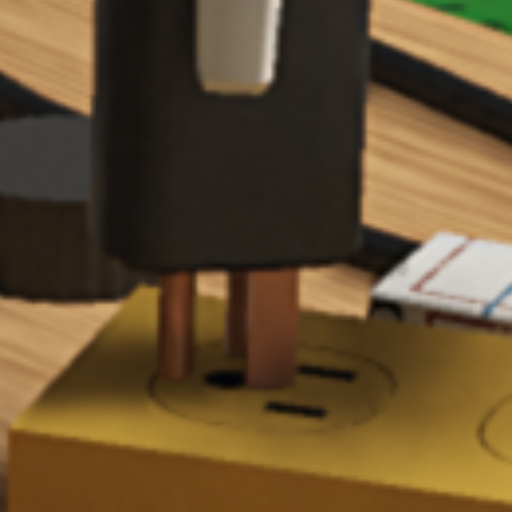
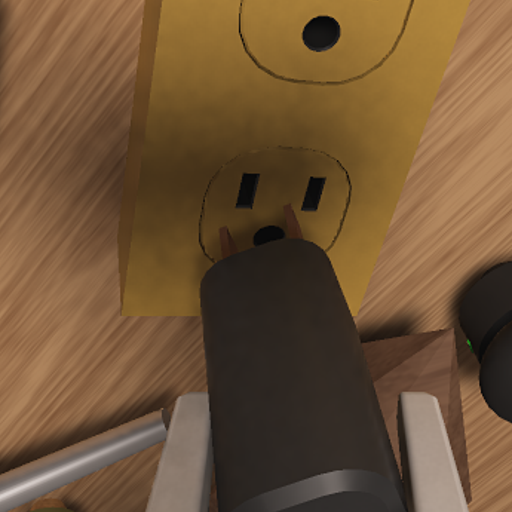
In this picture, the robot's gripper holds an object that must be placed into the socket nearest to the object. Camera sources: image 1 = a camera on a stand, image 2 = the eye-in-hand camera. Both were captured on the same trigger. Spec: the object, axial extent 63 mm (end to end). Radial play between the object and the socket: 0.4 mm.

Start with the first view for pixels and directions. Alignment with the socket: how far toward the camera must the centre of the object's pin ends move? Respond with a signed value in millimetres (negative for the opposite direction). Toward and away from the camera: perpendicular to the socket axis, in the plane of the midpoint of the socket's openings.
+2.2

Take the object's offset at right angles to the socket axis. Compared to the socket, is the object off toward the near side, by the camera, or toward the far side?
Toward the far side, 2.2 mm.

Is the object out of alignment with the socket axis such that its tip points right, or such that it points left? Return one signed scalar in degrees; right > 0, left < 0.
-1

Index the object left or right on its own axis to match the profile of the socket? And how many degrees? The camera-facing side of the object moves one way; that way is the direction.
30° left

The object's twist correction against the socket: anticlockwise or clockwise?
The twist correction is clockwise.

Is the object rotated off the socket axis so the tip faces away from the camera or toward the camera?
Toward

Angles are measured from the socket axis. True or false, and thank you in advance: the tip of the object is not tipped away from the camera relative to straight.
True
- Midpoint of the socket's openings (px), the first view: [272, 385]
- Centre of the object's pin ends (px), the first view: [220, 373]
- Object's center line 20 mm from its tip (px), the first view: [225, 223]
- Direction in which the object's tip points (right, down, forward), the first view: [-0.04, 0.93, 0.37]
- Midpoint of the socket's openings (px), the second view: [275, 214]
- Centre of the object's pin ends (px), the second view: [268, 245]
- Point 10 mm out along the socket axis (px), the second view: [286, 249]
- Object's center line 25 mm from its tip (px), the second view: [287, 342]
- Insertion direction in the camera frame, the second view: [-0.22, -0.59, 0.78]
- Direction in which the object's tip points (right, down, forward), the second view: [-0.17, -0.58, 0.79]
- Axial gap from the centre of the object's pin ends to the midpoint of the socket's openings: 0.7 mm
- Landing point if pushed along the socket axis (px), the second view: [267, 243]
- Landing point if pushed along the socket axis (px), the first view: [220, 377]

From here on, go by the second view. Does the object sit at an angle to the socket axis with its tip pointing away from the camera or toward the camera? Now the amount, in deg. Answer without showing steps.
1° away

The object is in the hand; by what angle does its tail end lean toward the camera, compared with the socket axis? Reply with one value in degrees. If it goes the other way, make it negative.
+1

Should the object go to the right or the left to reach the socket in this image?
The right
